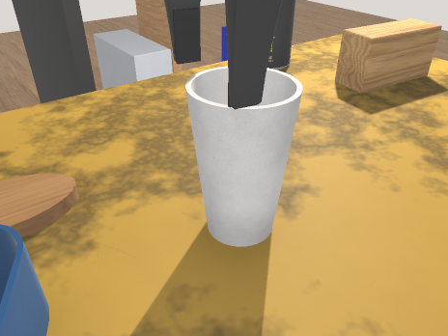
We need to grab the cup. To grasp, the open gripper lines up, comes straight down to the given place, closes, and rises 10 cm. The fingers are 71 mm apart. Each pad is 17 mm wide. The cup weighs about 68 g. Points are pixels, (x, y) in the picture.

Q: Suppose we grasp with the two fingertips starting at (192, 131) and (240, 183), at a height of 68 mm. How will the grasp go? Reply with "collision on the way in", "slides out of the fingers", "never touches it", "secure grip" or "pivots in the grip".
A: secure grip
